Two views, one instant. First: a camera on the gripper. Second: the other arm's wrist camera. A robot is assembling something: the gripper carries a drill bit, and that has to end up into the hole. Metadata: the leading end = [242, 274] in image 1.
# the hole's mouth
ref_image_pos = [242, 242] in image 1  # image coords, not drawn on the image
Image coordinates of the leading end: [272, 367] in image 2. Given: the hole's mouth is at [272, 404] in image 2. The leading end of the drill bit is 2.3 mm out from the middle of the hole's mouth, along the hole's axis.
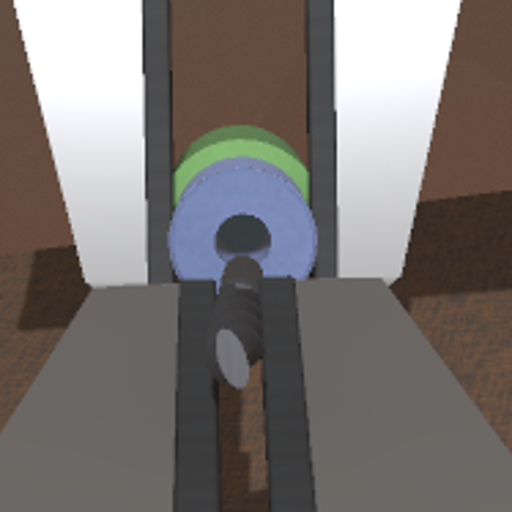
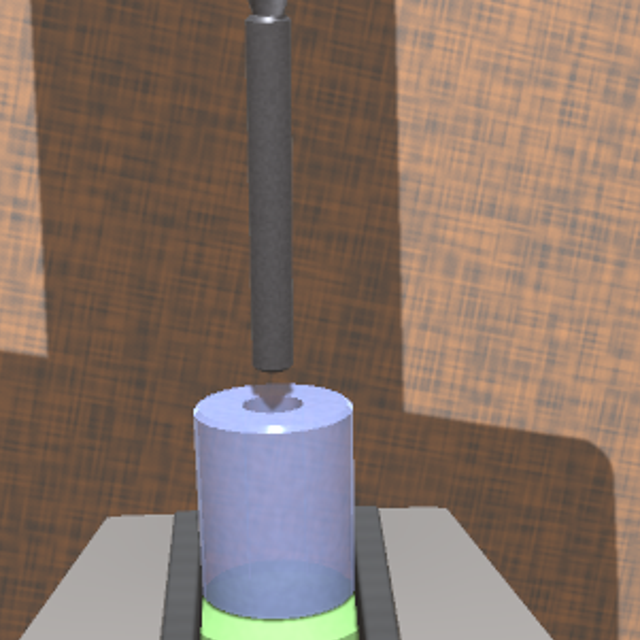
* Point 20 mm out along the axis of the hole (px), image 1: [244, 271]
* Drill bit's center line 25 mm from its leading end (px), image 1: [239, 301]
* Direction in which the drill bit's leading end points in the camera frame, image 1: [0.03, -0.12, 0.99]
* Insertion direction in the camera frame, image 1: [0.02, -0.16, 0.99]
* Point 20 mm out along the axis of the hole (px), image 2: [264, 141]
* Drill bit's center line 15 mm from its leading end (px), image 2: [270, 176]
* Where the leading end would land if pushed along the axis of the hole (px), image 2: [273, 395]
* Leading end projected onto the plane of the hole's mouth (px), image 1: [242, 271]

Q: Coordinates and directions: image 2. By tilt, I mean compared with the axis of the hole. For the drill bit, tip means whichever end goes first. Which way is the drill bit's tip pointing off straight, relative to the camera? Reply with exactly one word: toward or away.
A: away

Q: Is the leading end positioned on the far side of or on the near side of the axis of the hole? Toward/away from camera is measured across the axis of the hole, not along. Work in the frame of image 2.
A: Far side

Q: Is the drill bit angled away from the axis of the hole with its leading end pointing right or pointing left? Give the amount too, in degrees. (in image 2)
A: 1° left

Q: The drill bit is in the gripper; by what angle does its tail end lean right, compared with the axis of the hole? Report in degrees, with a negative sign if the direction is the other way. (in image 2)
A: +1
